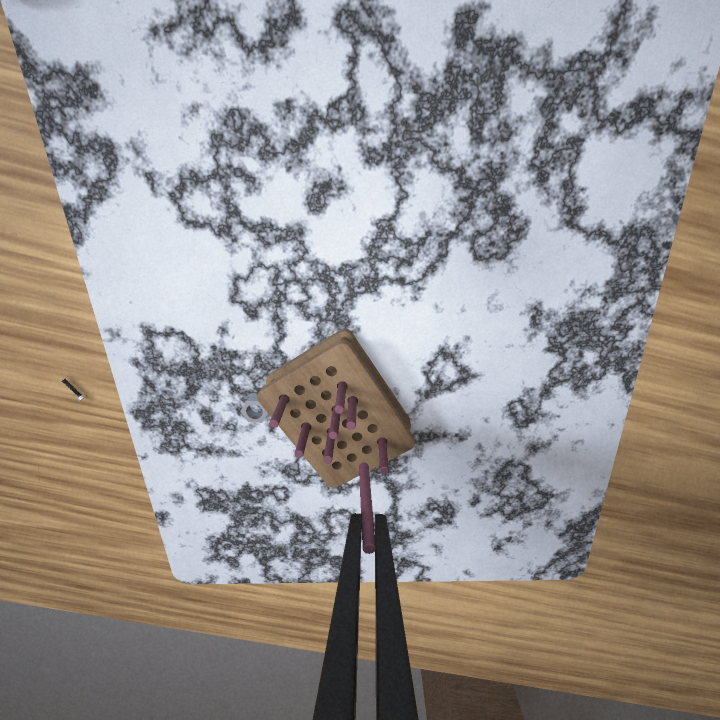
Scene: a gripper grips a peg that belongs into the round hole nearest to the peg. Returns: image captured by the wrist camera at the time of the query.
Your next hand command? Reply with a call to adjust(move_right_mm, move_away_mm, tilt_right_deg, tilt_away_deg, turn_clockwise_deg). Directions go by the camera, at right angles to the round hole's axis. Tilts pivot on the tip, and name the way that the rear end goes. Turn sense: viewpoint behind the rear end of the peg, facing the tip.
adjust(-0.6, -2.7, -2, 1, 0)
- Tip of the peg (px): (363, 466)
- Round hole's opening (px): (362, 414)
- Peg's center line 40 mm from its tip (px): (368, 530)
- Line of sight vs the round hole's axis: 30°
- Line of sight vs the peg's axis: 36°
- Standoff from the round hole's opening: 0.0446 m
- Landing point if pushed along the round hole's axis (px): (363, 418)
